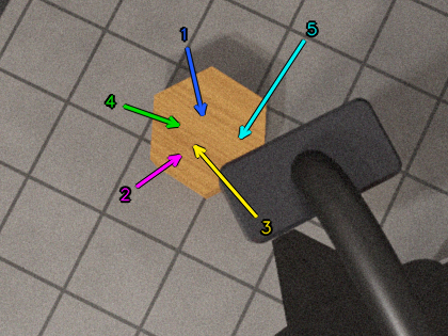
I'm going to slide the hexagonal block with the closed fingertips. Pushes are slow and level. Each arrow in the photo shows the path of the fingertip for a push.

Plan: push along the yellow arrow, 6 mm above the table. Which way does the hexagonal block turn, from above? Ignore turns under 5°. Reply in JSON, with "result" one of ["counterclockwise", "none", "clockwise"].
{"result": "clockwise"}
